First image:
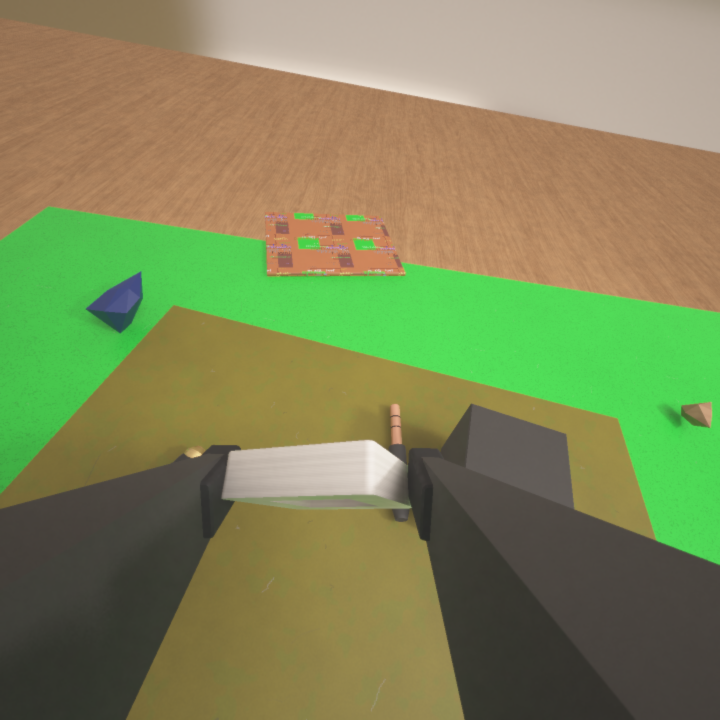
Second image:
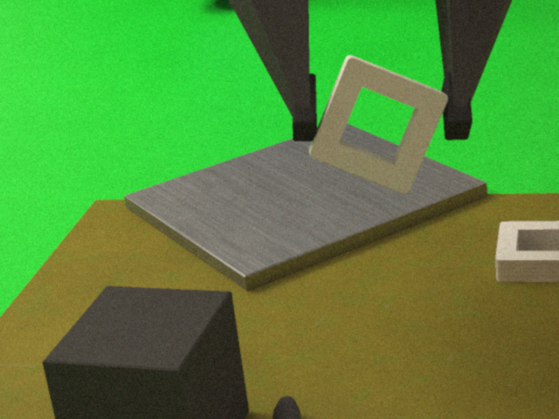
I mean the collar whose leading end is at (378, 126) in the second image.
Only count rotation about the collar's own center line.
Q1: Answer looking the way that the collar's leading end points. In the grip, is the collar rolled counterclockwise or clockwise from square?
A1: Counterclockwise
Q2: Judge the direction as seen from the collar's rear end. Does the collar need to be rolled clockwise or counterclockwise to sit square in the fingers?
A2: Clockwise
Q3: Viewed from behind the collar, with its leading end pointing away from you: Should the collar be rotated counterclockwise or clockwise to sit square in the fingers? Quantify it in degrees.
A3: Clockwise, 22°
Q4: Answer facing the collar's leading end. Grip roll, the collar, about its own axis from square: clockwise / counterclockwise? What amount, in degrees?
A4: Clockwise, 22°
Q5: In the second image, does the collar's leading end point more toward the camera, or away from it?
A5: Toward
